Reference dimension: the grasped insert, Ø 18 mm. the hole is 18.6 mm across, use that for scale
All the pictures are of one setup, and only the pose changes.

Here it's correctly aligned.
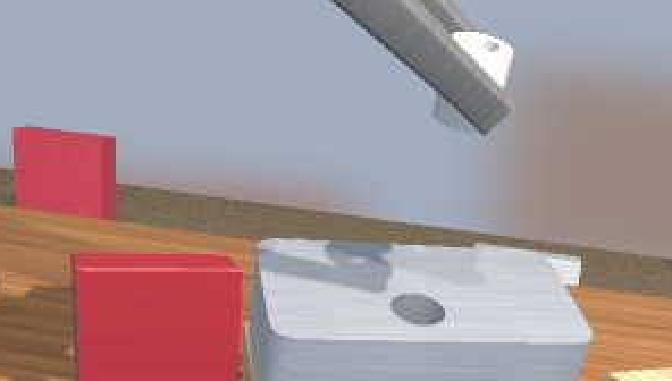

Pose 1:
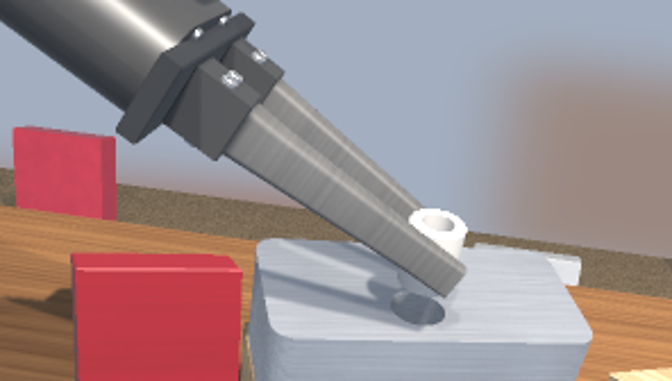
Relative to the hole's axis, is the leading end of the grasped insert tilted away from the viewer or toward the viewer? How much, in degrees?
0 deg

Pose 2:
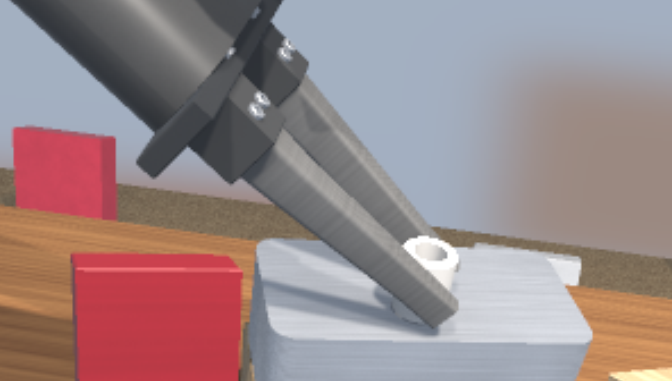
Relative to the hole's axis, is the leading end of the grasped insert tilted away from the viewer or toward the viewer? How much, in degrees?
Away, 2 deg

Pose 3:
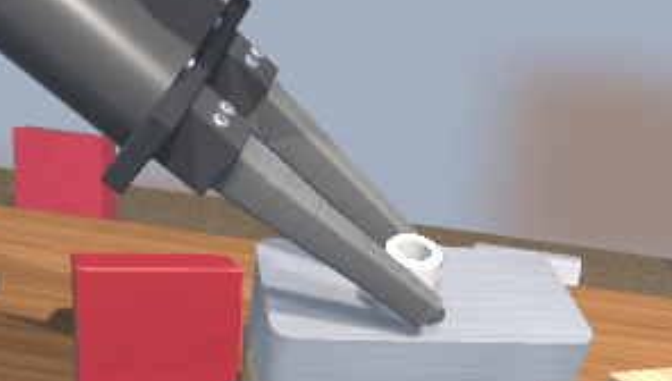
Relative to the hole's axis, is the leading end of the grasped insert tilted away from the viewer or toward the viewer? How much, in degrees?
Away, 4 deg

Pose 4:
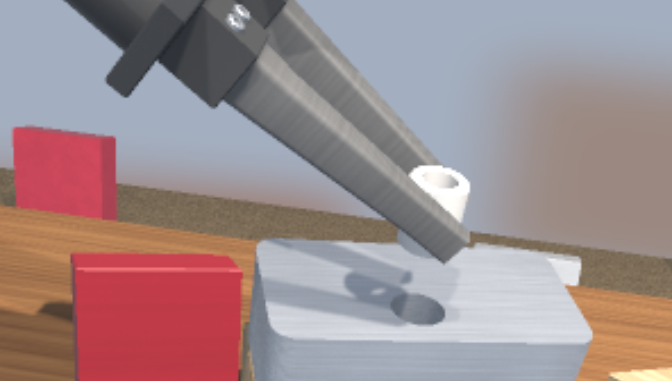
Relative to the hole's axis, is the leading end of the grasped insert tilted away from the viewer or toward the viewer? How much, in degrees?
0 deg

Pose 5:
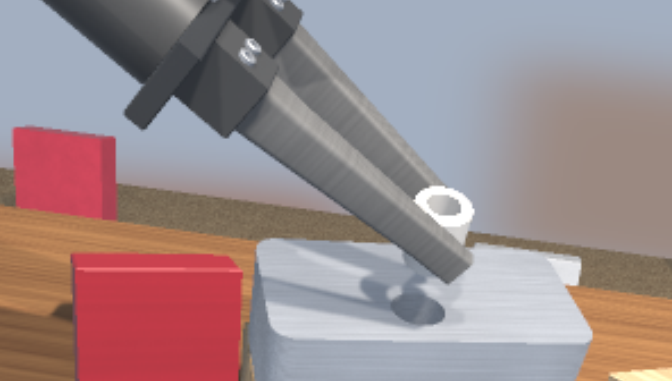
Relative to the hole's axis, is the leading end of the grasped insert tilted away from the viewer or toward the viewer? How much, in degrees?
Away, 10 deg

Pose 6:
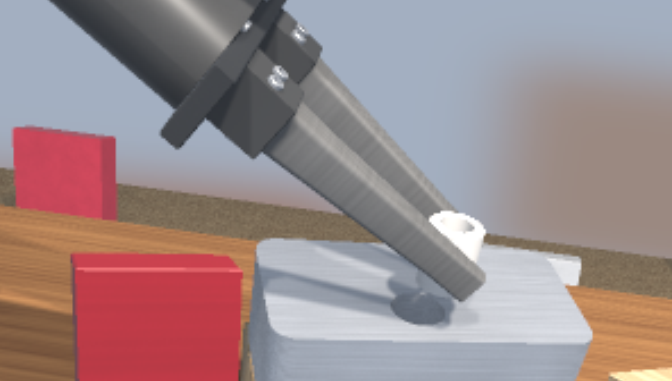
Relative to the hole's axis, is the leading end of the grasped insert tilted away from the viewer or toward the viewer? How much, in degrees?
Toward, 3 deg

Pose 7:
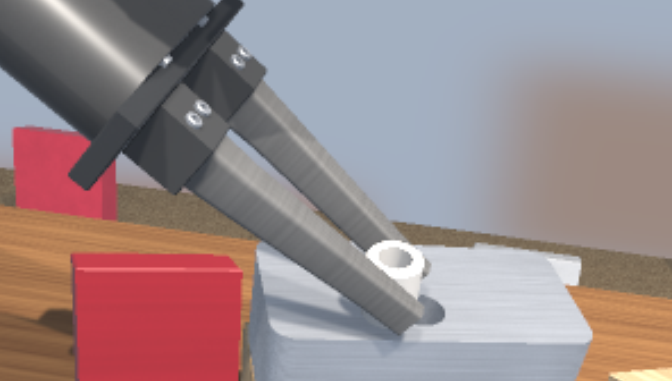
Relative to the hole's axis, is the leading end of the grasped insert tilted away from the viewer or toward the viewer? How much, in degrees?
Away, 7 deg
